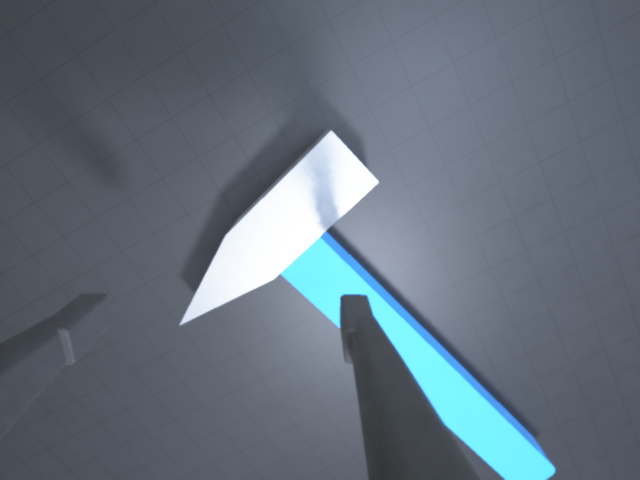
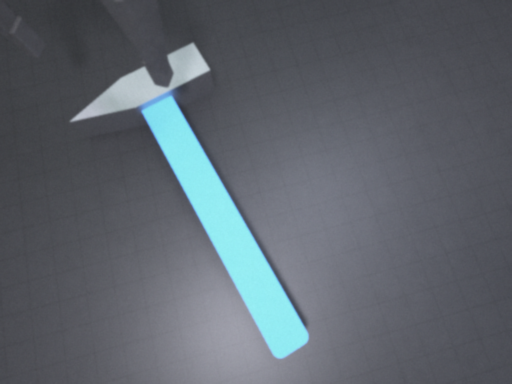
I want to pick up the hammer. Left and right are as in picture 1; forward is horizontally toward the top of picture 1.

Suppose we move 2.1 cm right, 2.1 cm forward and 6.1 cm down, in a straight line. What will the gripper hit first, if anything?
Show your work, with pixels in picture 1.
Path of the gripper's tip: (226, 308) to (293, 207)
Height above the table: 6.8 cm to 0.7 cm
Nothing is in the way.
Answer: Nothing
